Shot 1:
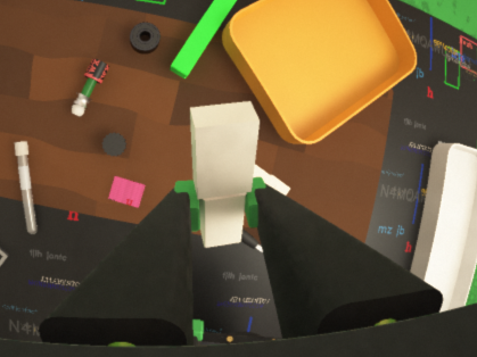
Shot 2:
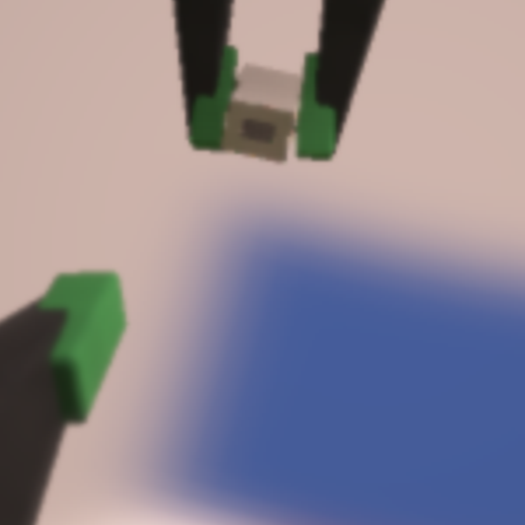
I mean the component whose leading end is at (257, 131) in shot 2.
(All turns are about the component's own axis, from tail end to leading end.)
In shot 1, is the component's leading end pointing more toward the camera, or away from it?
Away
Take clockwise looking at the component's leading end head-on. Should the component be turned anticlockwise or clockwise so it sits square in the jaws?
Anticlockwise
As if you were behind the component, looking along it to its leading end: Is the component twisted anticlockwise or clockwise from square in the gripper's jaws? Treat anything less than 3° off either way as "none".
Anticlockwise
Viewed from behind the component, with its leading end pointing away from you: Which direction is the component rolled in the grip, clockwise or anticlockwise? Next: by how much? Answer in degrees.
7° anticlockwise
